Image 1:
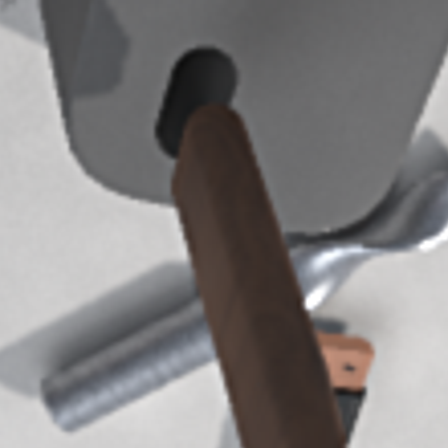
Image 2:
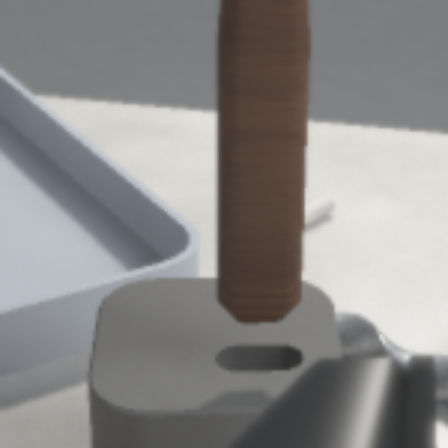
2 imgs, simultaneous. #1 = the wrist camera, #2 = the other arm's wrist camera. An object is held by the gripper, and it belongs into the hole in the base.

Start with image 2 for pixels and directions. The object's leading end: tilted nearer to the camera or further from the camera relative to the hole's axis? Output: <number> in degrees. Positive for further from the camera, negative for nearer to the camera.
0
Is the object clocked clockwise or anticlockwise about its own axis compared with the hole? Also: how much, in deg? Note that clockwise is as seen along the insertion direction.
2° anticlockwise
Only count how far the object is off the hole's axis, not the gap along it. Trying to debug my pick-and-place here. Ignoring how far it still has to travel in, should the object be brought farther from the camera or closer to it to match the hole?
Farther
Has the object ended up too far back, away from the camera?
No
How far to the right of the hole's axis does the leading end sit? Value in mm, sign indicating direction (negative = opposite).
-0.2
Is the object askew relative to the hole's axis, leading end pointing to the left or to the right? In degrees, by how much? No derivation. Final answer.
0°
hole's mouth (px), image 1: (196, 105)
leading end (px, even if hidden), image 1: (202, 142)
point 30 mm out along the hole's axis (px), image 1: (235, 232)
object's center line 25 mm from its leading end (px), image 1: (236, 253)
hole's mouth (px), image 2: (259, 357)
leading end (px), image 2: (259, 316)
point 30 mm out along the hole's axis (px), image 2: (262, 221)
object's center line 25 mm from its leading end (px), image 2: (261, 198)
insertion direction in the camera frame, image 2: [-0.09, 0.88, 0.46]
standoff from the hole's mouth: 10.0 mm
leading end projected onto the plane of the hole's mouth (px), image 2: (258, 360)
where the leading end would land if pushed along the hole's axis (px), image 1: (190, 102)
